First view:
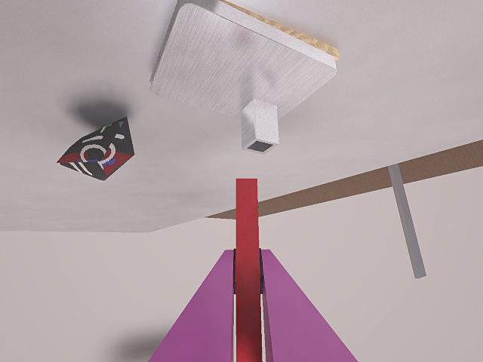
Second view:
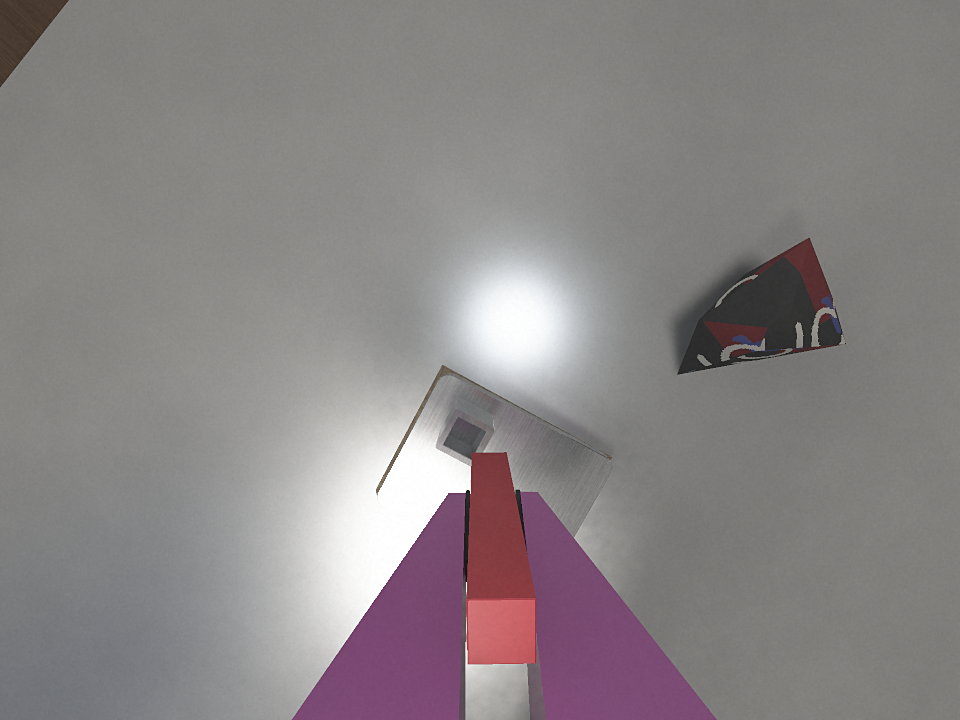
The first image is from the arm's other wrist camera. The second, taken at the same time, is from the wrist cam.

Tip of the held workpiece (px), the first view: x=246, y=181
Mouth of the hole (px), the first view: x=260, y=147
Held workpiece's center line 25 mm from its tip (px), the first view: x=247, y=233
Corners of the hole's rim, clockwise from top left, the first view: x=246, y=148, x=256, y=140, x=273, y=145, x=262, y=152
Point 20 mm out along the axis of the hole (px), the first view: x=261, y=183
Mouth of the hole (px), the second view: x=464, y=438
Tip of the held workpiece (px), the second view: x=489, y=469
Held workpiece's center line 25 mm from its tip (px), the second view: x=491, y=499
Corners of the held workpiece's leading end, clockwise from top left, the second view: x=471, y=452, x=506, y=452, x=506, y=486, x=472, y=486
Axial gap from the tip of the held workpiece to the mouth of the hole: 20.5 mm
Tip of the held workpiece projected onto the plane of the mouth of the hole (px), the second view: x=488, y=450
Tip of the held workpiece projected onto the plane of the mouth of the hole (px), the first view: x=245, y=143
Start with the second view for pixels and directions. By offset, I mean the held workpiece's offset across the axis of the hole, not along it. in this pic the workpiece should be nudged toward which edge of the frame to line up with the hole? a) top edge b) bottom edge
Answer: a
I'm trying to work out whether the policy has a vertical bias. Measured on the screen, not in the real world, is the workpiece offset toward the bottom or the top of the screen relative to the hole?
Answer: Bottom
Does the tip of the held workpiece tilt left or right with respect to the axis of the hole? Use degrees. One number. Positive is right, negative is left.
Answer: 0
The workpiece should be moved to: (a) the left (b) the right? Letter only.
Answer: a
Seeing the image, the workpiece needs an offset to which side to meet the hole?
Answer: The left
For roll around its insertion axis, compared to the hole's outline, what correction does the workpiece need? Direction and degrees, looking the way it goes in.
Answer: Clockwise 29°
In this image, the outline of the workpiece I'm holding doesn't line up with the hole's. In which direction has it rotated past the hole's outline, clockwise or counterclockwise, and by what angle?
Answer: Counterclockwise, 29°.
